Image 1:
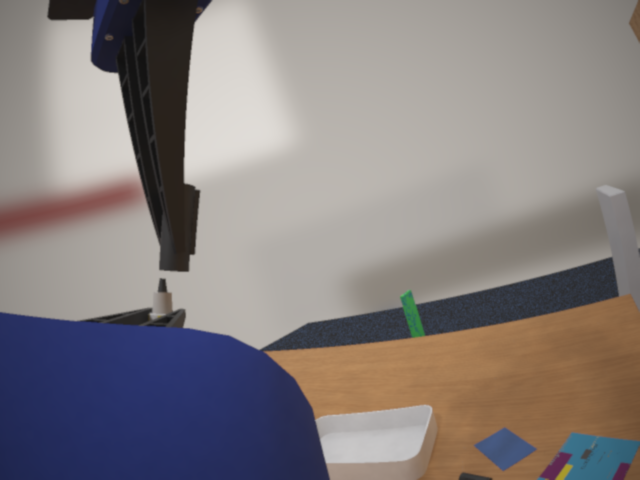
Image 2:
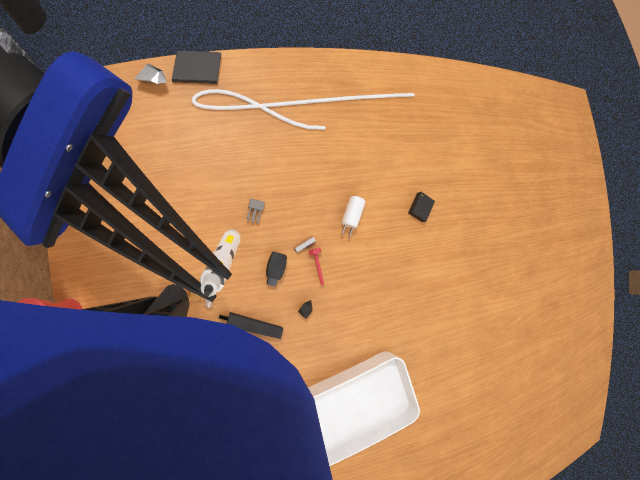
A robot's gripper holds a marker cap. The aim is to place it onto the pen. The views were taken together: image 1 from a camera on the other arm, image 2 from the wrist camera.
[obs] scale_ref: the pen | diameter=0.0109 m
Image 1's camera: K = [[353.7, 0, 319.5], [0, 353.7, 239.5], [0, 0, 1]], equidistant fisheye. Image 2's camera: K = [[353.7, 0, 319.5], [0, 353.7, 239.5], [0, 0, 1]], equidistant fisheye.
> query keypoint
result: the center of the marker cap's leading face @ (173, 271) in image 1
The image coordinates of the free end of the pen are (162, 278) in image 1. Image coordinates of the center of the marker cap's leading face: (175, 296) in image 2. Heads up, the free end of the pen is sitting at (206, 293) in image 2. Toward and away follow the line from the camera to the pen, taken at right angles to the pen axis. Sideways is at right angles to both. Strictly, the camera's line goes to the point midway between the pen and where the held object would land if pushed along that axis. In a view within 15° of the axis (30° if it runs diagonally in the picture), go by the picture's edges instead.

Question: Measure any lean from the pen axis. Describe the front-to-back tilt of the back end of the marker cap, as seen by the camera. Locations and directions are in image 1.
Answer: Leaning toward the camera
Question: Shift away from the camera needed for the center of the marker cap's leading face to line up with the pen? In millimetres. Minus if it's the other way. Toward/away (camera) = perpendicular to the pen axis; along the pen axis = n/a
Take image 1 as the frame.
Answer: 16.6
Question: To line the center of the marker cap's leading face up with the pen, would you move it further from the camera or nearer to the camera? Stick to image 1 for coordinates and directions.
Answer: Further
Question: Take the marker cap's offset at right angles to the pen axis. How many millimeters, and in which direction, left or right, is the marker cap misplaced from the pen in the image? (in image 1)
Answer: 5.7 mm, right
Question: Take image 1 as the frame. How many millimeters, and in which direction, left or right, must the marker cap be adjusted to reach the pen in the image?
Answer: 5.7 mm, left
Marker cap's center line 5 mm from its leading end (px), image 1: (174, 260)
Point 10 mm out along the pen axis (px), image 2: (203, 301)
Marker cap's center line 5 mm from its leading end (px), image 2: (172, 299)
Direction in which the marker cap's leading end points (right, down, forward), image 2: [-0.05, -0.29, 0.96]
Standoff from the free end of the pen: 3.4 mm
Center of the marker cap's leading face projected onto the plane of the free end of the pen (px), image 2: (177, 293)
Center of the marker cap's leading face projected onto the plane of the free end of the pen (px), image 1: (173, 278)
